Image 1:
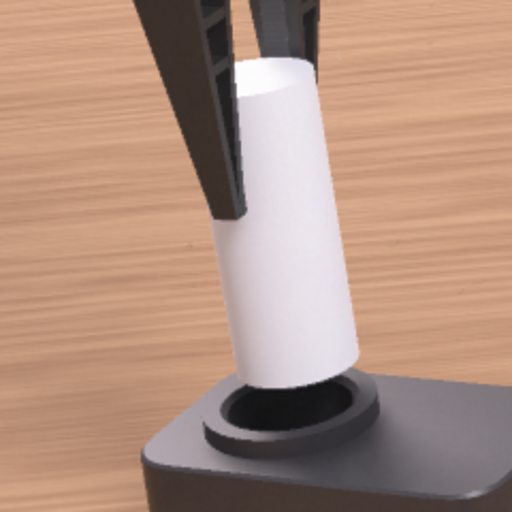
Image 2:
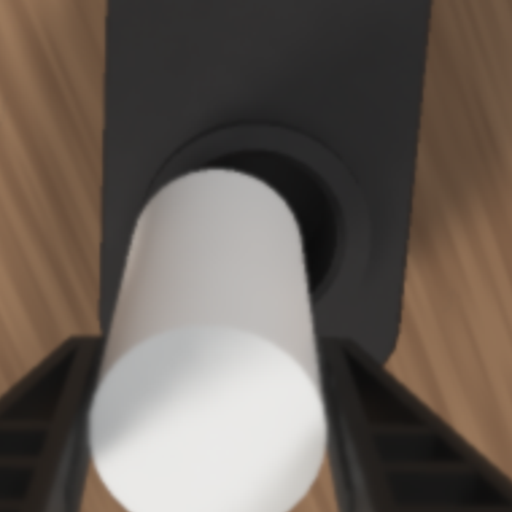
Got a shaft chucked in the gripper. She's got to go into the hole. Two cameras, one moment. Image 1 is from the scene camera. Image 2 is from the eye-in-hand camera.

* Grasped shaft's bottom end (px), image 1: (298,362)
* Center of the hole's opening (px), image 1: (289,400)
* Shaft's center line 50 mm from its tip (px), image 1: (255,107)
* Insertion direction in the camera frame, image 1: [0.07, 0.95, 0.31]
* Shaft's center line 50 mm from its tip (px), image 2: (208,409)

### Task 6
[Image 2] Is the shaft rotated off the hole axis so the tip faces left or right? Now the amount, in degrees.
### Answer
Right, 1 deg

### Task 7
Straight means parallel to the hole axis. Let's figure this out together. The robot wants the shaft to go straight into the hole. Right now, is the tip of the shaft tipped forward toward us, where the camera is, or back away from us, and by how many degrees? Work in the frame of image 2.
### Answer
Forward toward us, 2 degrees.

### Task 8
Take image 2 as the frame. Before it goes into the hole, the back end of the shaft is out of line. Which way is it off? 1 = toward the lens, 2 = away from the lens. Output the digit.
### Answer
2
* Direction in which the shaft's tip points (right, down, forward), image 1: [0.10, 0.95, 0.28]
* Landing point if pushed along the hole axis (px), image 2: (216,241)
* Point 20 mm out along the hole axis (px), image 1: (276,300)
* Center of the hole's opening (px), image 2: (253,240)
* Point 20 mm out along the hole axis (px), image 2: (258,283)
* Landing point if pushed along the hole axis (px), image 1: (301,388)
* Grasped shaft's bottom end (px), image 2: (216,251)

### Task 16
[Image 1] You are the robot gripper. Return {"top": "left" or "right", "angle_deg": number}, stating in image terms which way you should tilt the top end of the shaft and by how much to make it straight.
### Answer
{"top": "right", "angle_deg": 2}
